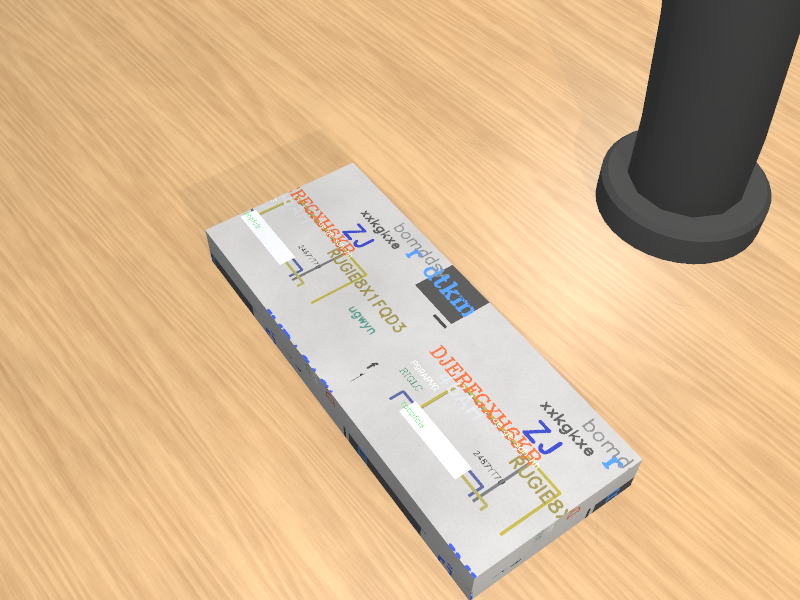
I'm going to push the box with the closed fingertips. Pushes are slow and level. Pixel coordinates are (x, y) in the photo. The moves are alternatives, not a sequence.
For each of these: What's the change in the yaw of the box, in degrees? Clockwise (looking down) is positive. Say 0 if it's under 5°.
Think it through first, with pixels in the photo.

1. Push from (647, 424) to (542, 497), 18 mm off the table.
Center of mass: (402, 348)
Looking along the push, its line passes 96 mm left of the center of mass.
Pushing on the left turns it clockwise.
Answer: 20

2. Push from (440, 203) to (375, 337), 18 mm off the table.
Center of mass: (402, 348)
Looking along the push, its line passes 12 mm right of the center of mass.
Pushing on the right turns it counterclockwise.
Answer: -23

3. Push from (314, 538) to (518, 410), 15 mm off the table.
Center of mass: (402, 348)
Looking along the push, its line passes 57 mm right of the center of mass.
Pushing on the right turns it counterclockwise.
Answer: -32

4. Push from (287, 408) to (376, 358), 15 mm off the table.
Center of mass: (402, 348)
The line of the push goes through the center of mass.
That leaves almost no lever to turn it.
Answer: 0

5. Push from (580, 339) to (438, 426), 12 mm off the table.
Center of mass: (402, 348)
Looking along the push, its line passes 43 mm left of the center of mass.
Pushing on the left turns it clockwise.
Answer: 29
